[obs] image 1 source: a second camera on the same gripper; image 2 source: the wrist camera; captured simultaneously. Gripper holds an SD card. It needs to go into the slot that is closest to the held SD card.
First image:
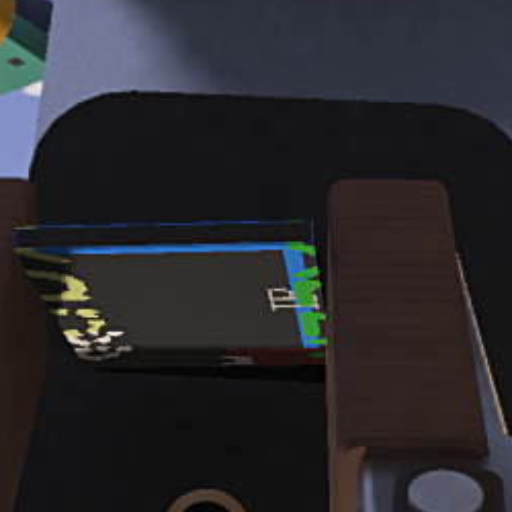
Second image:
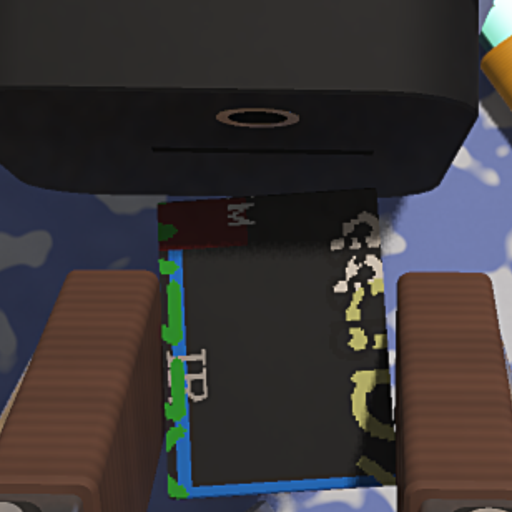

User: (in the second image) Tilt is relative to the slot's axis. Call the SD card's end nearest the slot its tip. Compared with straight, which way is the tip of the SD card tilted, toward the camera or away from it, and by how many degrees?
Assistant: Away from the camera, 4.6°
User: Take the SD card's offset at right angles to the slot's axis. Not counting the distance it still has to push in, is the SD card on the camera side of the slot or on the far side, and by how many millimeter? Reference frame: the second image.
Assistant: On the camera side, 1.2 mm.
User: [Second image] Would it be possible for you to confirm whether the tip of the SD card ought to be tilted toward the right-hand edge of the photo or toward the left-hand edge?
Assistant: It ought to be tilted toward the right-hand edge.
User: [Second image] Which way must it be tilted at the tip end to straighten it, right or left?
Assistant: right
